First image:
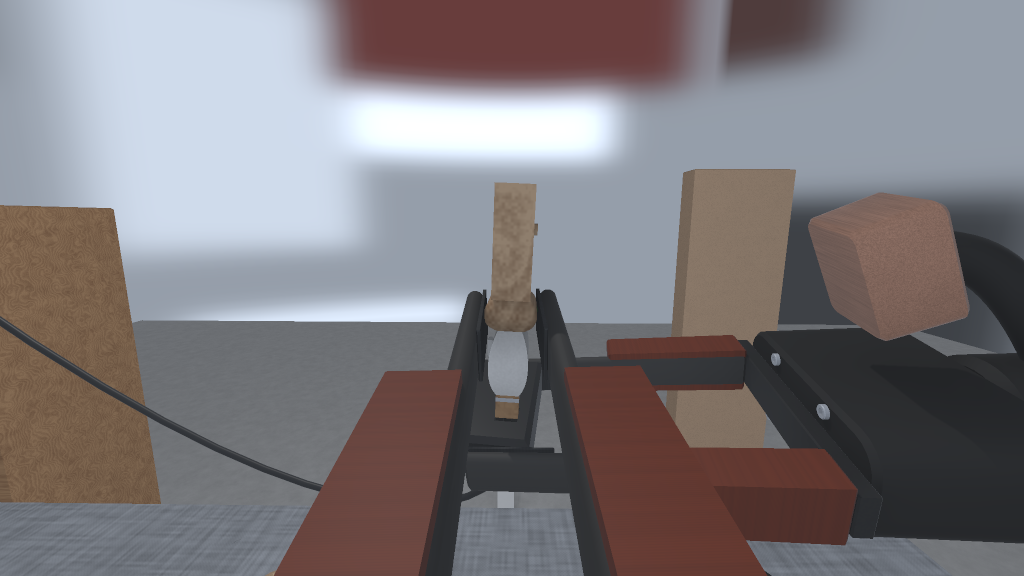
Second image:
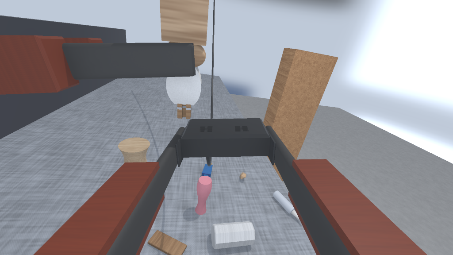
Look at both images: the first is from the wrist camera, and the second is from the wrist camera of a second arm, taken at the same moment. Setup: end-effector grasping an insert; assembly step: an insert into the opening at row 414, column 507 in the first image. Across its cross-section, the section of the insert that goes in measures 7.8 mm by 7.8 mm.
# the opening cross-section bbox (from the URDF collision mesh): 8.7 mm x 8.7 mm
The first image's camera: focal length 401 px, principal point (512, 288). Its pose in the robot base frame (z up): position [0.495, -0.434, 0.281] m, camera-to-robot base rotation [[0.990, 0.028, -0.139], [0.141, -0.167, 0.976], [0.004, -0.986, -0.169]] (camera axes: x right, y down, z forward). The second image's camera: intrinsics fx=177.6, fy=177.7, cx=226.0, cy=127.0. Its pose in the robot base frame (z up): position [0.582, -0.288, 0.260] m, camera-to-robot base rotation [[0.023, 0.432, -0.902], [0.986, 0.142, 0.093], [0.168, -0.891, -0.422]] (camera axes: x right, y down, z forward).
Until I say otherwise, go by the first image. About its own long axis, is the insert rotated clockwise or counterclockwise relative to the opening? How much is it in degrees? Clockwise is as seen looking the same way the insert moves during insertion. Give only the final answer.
5° counterclockwise
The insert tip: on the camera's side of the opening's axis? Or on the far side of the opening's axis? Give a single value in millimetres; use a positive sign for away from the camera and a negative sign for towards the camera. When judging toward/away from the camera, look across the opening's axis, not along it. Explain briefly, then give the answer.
The first image: tip at (507, 412), opening at (507, 414)
The second image: tip at (184, 116), opening at (205, 129)
Let g be the gap along the axis, d the offset away from the first image's camera, and s the offset to the right in the first image
s ≈ 0.0 mm
In the first image it looks 0.5 mm out along the axis: 0.79 g + 0.61 d = 0.5
In the second image it looks -13.1 mm across the axis (right is positive): 1.0 d + 0.06 s = -13.1
Solving: g = 10.7 mm, d = -13.1 mm
So: -13.1
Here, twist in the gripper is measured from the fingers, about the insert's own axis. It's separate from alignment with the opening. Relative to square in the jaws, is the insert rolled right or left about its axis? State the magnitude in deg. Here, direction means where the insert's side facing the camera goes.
4° left
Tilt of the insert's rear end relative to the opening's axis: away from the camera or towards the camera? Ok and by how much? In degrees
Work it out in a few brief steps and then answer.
If it were straight, the insert would be seen about 53° from end-on
It's seen about 60° from end-on
Its rear end leans 60 - 53 = 7° away from the camera, so its tip points towards the camera
So: 7° away
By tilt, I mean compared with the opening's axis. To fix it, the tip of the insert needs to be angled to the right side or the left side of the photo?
It needs to be angled to the right side.
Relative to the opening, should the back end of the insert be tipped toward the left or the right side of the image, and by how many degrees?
Toward the left side, 4 degrees
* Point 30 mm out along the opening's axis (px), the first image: (505, 345)
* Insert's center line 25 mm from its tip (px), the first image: (510, 345)
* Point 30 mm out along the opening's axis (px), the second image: (202, 84)
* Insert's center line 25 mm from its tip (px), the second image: (184, 77)
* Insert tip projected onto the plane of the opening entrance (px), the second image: (186, 130)
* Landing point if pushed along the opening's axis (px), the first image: (507, 437)
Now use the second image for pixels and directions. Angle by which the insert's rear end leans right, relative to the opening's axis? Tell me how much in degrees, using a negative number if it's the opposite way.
7
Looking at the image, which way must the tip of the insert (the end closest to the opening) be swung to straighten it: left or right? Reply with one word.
right
